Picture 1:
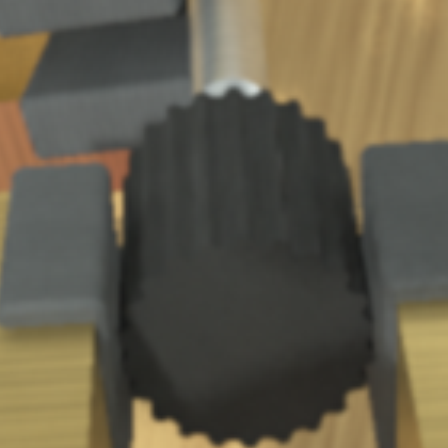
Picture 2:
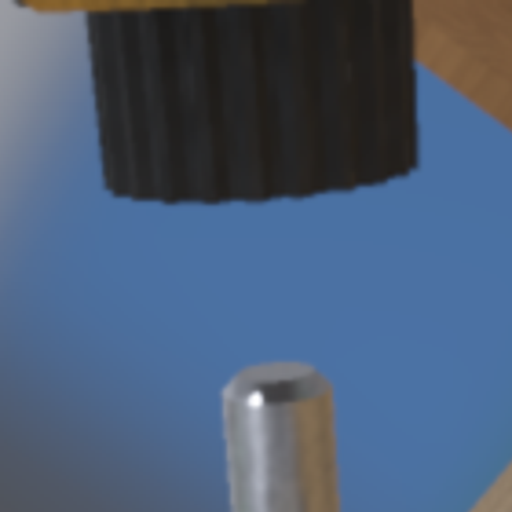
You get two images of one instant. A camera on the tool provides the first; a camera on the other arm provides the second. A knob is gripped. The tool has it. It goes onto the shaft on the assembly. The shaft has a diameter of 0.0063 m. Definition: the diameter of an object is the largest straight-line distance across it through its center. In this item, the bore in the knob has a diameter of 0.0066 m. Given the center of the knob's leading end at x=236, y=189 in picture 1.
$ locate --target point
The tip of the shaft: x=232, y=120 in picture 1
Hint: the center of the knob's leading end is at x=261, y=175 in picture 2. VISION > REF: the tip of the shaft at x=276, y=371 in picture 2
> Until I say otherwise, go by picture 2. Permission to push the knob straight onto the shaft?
Yes. It's lined up and straight, so slide it straight on.
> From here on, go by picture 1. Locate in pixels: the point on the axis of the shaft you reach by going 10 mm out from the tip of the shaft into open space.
x=236, y=185
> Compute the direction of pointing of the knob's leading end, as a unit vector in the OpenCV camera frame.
[-0.04, -0.60, 0.80]
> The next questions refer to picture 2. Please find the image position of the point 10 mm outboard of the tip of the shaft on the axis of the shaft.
x=262, y=187
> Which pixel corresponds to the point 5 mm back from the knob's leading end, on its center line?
x=254, y=76
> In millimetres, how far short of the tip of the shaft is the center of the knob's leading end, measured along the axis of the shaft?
11 mm
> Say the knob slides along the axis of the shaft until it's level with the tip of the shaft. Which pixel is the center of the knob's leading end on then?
x=275, y=371
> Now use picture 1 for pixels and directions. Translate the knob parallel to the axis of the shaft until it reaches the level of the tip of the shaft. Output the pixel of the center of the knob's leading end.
x=232, y=120
